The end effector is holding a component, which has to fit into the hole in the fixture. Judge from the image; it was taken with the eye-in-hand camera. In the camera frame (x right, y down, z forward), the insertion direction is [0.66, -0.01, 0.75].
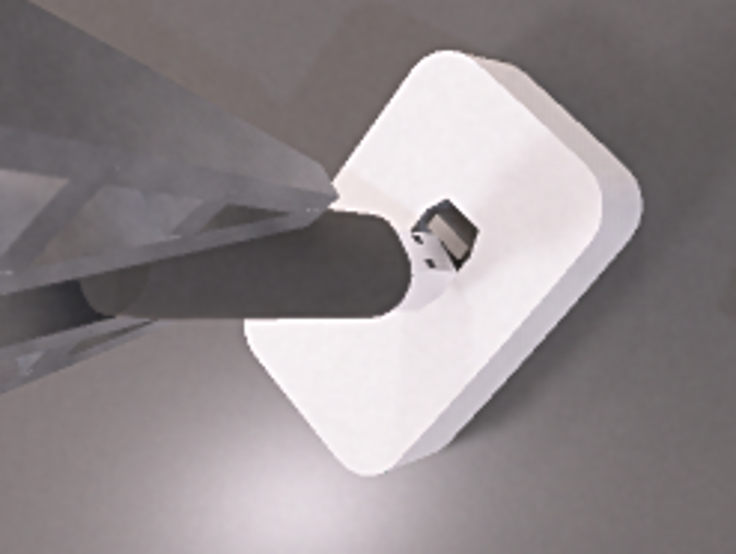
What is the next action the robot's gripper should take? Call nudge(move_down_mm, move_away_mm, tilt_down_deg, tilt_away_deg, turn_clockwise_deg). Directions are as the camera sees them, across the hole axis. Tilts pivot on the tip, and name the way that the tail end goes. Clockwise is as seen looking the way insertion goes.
nudge(-3.8, -1.0, 5, -1, -13)

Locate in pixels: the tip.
(426,269)

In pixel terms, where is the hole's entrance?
(444,237)

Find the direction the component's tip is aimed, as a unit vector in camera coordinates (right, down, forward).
[0.68, 0.07, 0.73]

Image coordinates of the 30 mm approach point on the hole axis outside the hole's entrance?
(304,246)

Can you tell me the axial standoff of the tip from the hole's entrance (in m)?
0.004

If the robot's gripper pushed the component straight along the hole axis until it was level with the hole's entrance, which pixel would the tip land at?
(440,267)

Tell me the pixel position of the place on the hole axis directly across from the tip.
(430,238)
